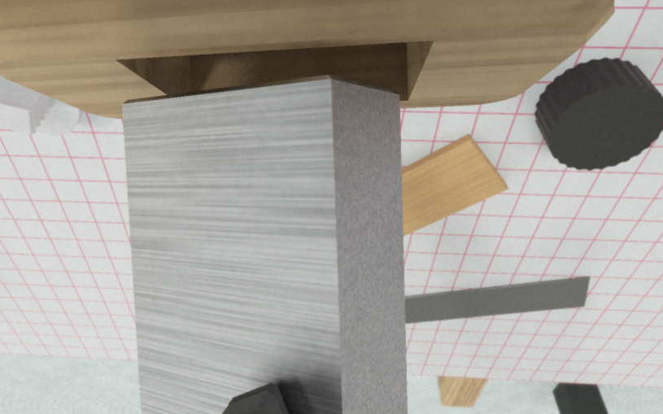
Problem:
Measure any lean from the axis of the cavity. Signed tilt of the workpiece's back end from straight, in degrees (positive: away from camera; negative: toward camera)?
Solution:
+8°
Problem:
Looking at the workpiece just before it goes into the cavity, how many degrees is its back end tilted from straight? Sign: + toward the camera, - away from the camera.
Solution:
-8°
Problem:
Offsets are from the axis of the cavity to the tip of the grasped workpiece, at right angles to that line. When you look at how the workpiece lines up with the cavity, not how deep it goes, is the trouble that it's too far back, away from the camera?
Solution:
No
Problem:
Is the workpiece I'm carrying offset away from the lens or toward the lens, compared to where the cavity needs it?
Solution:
It's offset toward the lens.
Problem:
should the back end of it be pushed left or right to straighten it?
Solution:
left
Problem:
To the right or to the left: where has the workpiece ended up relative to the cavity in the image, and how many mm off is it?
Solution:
To the left, 2 mm
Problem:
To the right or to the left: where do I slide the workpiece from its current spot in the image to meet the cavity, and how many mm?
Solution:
To the right, 2 mm
